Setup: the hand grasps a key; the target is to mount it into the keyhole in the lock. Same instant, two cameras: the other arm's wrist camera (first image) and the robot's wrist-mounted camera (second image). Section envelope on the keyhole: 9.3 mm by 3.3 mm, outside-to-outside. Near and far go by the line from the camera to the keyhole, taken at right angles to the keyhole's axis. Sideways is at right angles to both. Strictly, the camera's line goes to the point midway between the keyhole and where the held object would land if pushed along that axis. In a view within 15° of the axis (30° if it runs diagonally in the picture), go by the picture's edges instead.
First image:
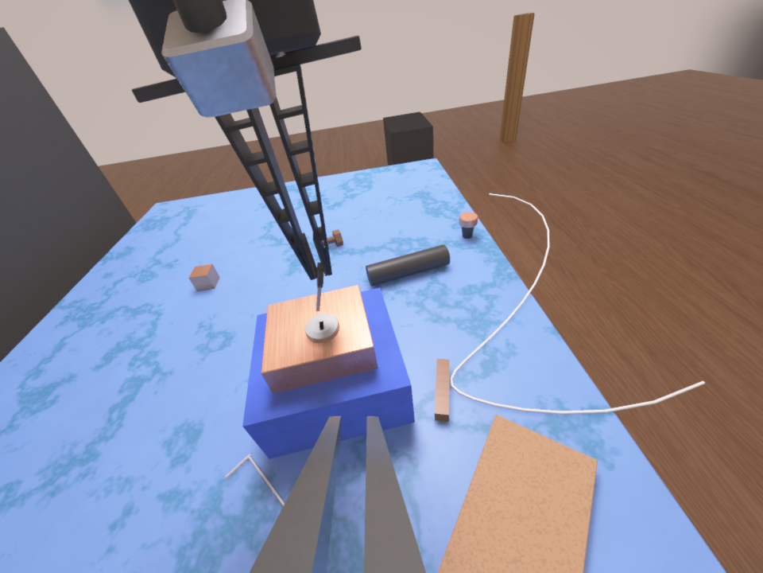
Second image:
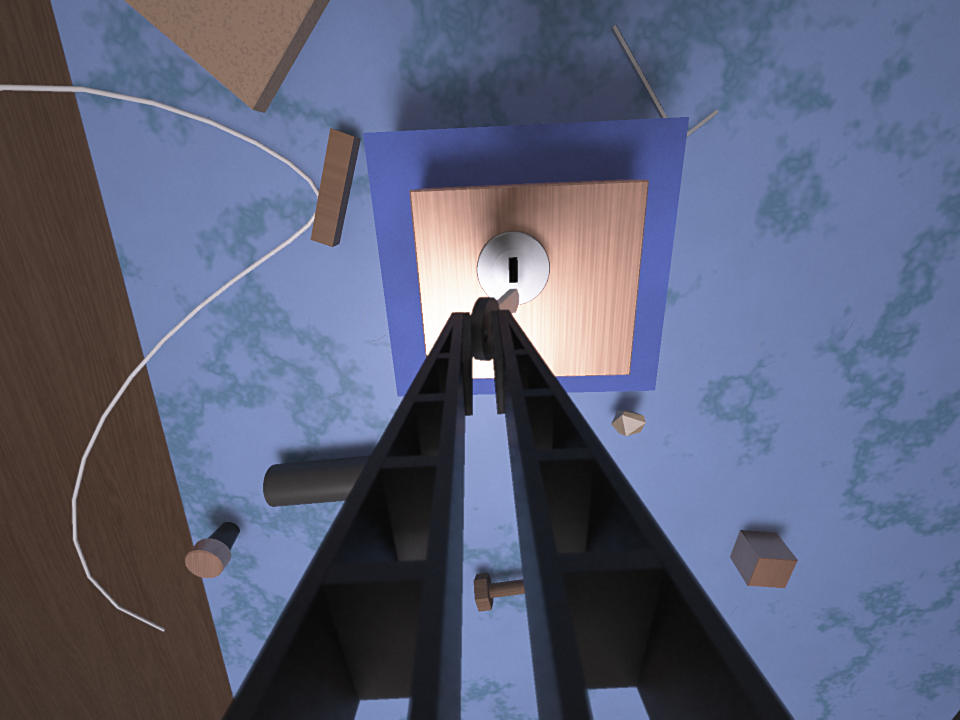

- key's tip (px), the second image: (515, 298)
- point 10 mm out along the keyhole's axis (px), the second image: (514, 275)
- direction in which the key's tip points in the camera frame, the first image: [-0.16, 0.79, 0.59]
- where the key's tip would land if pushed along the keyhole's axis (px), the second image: (514, 291)
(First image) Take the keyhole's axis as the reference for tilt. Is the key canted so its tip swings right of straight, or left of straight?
Left
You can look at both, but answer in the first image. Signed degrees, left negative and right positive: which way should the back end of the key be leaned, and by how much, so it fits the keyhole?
-16°
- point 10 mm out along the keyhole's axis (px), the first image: (318, 316)
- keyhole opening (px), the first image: (321, 325)
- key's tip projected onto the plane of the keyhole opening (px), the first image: (320, 318)
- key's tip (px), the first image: (317, 310)
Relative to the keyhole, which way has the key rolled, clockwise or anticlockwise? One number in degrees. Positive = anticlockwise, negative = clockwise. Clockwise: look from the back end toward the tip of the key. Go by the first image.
0
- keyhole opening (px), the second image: (513, 270)
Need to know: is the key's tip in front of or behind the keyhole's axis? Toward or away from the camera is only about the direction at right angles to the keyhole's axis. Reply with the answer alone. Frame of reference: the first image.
behind
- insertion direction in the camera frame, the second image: [0.03, -0.40, 0.92]
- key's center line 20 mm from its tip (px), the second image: (499, 314)
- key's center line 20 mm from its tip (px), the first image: (318, 290)
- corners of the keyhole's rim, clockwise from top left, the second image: (508, 257), (517, 257), (517, 282), (508, 282)
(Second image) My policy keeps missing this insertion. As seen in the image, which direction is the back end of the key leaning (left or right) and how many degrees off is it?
Left, 17 degrees
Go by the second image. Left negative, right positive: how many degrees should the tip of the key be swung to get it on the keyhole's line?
-17°
